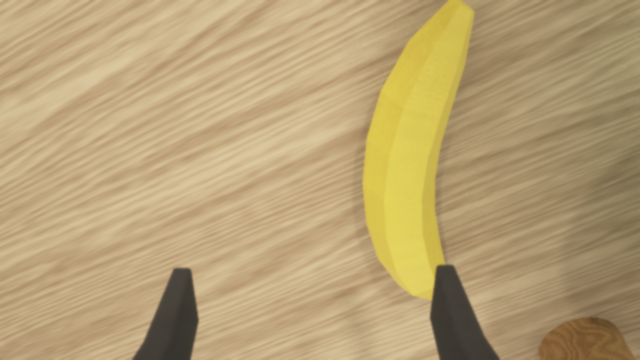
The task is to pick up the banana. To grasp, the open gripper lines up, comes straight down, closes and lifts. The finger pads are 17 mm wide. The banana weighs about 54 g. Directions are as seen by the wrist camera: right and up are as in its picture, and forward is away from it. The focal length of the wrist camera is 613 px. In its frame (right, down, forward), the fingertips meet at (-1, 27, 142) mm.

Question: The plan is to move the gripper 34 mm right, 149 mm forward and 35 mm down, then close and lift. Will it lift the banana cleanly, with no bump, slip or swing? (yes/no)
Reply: no

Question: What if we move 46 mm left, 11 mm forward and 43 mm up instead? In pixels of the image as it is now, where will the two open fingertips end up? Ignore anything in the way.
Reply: (21, 116) and (242, 114)

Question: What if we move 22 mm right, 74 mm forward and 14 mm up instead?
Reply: (301, 217) and (456, 215)

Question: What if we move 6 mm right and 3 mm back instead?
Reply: (219, 298) and (460, 295)

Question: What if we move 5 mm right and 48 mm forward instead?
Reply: (244, 266) and (421, 264)
